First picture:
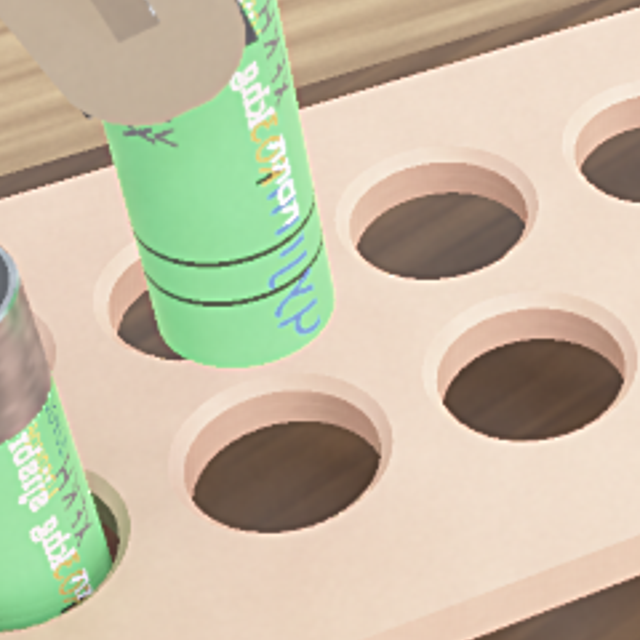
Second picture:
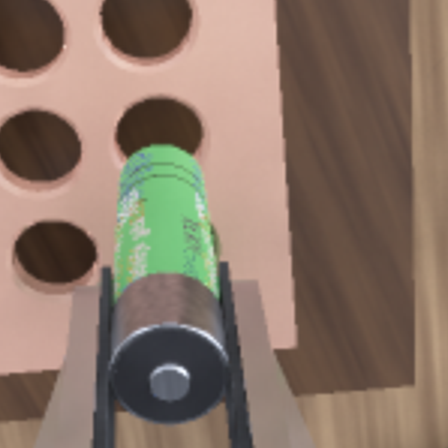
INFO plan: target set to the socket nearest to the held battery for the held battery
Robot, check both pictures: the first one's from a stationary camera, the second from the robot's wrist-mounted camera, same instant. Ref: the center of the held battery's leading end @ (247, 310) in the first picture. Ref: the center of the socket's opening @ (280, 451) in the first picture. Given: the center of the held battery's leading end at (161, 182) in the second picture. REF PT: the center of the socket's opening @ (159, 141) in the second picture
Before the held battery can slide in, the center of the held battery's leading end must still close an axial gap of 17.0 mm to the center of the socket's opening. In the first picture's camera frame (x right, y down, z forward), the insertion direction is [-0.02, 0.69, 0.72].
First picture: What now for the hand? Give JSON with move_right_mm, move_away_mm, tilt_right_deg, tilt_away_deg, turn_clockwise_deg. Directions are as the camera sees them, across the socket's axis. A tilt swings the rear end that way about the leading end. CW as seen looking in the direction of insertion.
{"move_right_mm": 0.0, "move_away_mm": 0.0, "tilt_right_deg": 0, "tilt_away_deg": 0, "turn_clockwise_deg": 0}
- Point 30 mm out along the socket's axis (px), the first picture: (219, 189)
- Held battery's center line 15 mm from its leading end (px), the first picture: (214, 170)
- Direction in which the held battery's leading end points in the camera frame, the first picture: [-0.02, 0.69, 0.72]
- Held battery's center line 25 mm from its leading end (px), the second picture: (164, 262)
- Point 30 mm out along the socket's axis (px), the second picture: (162, 220)
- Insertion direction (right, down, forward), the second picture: [0.01, -0.33, 0.94]
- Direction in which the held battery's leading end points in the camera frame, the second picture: [0.01, -0.33, 0.94]
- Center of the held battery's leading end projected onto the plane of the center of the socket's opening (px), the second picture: (159, 141)
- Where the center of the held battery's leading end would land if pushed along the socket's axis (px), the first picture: (280, 451)
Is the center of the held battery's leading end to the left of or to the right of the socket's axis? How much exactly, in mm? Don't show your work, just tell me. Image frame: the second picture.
0.0 mm
